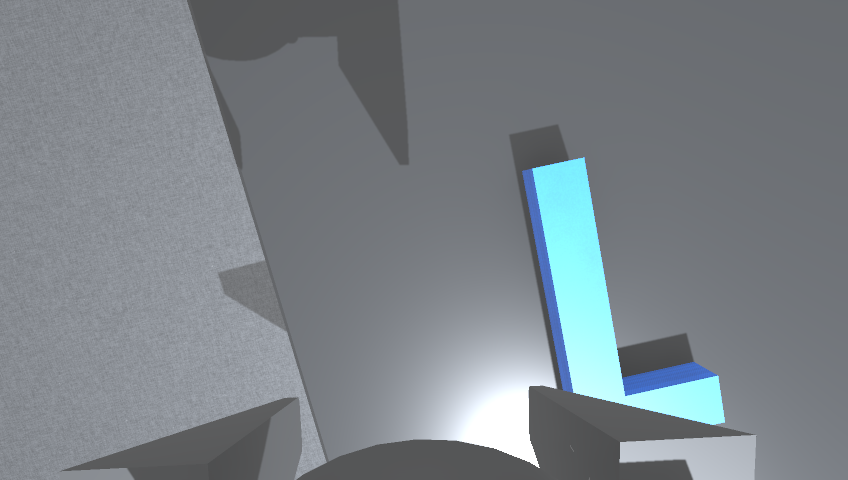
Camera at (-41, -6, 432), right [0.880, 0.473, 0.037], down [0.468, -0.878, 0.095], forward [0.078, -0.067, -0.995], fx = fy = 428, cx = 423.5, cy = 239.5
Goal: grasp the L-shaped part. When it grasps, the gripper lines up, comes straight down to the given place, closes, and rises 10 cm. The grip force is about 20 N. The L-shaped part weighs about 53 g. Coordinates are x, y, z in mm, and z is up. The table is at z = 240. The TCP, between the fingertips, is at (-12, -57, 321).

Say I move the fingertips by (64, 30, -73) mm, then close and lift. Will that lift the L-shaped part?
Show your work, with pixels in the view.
Open fingertips: (500, 343) and (636, 337)
Their height above the table: 7 mm
Way in: clear.
The fingers overlap it by 9 mm from their tips.
Width at the pads: 24 mm
Once gripped, the pads press on it head-on.
Weight: about 53 g
Center of mass: (599, 330), 8 mm horizontally from the middle of where it's gripped
The pads can hold that.
Answer: Yes.

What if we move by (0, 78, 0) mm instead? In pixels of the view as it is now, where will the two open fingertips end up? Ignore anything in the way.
(438, 164) and (674, 157)

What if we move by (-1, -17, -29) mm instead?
(296, 420) and (478, 411)

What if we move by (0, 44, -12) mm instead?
(379, 273) and (589, 265)
